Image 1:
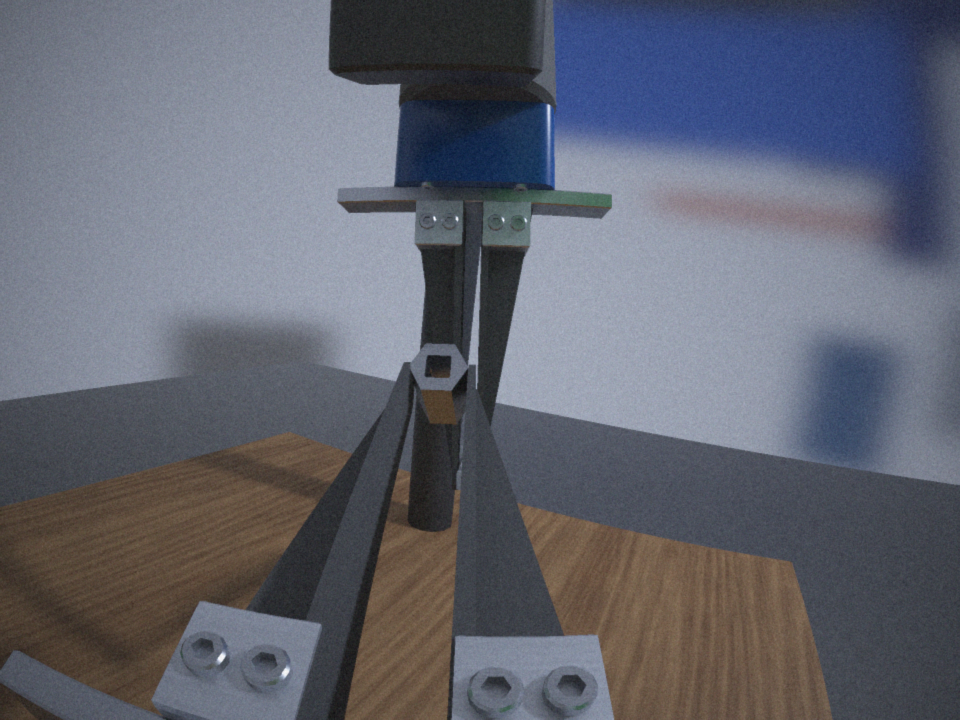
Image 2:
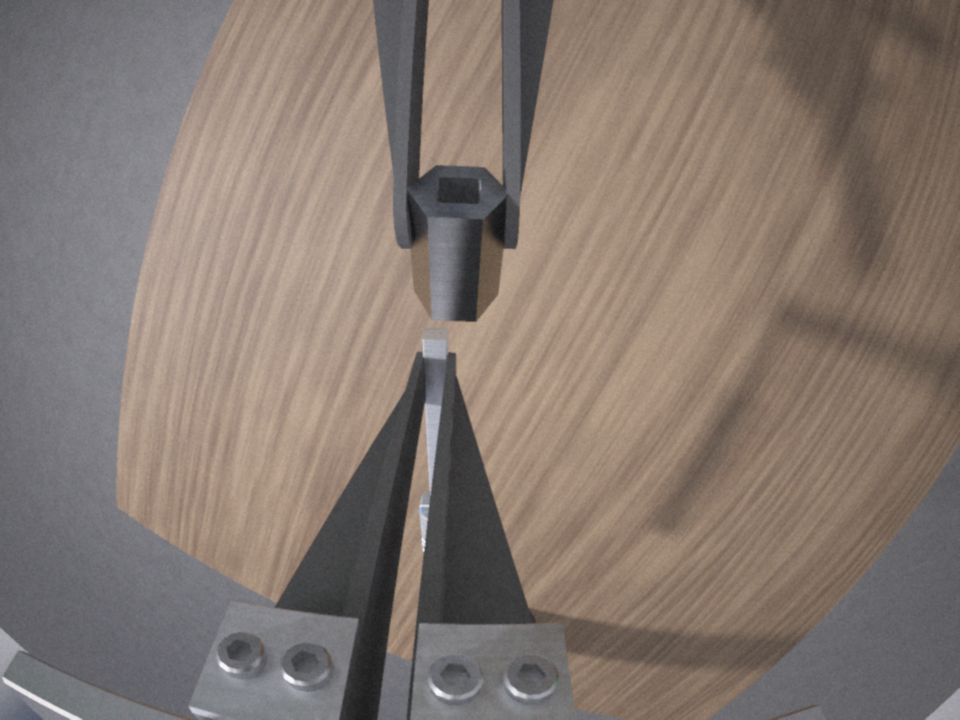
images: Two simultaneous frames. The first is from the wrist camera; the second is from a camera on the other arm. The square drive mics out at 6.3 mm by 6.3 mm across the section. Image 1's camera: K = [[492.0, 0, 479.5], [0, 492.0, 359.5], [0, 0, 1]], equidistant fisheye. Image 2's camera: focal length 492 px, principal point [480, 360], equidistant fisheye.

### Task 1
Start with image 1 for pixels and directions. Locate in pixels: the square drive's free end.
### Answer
[465, 481]

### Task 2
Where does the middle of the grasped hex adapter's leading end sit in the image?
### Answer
[445, 403]

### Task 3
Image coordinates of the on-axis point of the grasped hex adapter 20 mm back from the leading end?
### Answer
[439, 373]

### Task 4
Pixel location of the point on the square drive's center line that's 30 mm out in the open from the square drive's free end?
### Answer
[461, 495]

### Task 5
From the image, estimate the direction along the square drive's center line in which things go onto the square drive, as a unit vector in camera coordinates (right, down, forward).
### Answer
[0.01, 0.11, 0.99]

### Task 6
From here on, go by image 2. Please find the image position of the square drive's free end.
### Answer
[435, 333]

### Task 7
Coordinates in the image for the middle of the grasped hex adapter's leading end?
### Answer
[456, 293]

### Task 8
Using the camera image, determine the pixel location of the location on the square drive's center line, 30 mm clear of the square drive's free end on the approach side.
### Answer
[434, 221]

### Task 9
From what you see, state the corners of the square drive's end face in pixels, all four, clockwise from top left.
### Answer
[424, 327], [448, 327], [447, 340], [422, 339]

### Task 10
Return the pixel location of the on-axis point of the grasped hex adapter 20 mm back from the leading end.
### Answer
[457, 209]

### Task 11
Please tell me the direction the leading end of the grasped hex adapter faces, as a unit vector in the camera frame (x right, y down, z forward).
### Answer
[-0.05, 0.56, 0.83]

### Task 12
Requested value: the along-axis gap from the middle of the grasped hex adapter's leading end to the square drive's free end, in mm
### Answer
24.3 mm

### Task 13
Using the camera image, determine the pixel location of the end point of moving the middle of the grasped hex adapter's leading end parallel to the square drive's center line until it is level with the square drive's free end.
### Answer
[455, 397]

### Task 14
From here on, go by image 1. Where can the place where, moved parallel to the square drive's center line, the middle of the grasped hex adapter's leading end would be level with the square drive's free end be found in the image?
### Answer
[450, 404]

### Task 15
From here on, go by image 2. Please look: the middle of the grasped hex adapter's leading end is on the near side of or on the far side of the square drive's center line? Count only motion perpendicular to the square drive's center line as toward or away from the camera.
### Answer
near side

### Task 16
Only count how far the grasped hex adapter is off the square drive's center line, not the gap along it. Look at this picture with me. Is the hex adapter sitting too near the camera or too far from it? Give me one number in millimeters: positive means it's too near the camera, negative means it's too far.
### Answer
+27.4 mm

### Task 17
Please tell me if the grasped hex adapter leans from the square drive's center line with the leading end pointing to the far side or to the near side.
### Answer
far side

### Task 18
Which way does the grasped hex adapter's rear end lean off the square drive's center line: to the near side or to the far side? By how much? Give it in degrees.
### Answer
near side, 23°

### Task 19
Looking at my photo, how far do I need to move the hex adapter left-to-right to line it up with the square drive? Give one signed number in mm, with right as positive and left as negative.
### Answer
-4.5 mm

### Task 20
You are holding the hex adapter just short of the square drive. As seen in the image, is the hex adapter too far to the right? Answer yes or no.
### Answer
Yes
